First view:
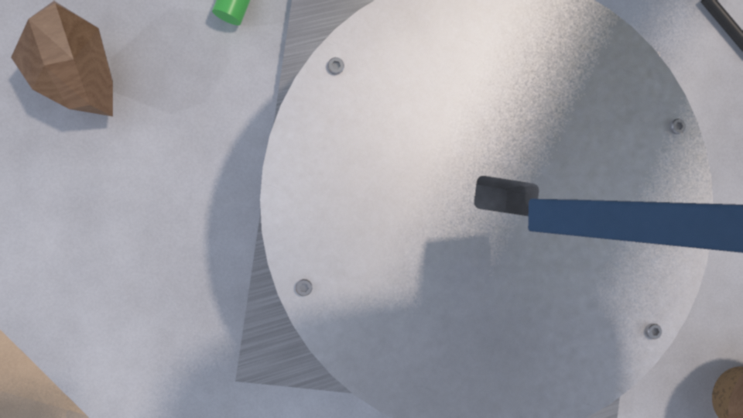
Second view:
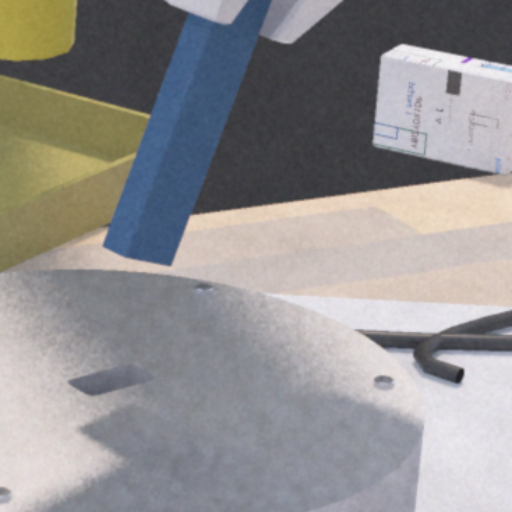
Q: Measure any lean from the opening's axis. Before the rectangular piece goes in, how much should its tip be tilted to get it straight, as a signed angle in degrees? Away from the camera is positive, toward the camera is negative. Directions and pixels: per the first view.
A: +21°

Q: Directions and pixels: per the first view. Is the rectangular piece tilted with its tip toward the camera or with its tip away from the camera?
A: It's tilted 21° with its tip toward the camera.

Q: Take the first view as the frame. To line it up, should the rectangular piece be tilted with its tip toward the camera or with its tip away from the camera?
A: Tilt it 21° with its tip away from the camera.

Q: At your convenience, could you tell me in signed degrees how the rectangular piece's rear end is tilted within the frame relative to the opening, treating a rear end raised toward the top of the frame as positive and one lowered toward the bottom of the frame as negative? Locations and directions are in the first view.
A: -5°

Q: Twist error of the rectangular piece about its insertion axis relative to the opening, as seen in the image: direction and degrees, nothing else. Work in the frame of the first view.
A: counterclockwise 8°

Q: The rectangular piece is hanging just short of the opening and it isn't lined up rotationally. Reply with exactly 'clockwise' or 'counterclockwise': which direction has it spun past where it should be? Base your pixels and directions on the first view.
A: counterclockwise

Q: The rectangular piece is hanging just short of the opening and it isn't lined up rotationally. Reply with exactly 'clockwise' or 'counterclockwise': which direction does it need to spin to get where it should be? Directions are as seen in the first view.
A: clockwise

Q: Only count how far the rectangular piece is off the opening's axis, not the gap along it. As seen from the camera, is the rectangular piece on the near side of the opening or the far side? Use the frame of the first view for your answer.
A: near

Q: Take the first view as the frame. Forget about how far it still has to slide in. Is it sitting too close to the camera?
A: Yes

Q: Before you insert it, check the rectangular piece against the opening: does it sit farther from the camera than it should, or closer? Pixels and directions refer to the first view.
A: Closer

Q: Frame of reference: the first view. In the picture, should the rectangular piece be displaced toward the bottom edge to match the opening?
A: No

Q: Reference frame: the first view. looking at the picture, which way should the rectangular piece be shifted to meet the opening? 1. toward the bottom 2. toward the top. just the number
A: 2

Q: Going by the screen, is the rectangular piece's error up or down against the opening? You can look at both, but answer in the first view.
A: The error is down on the screen.
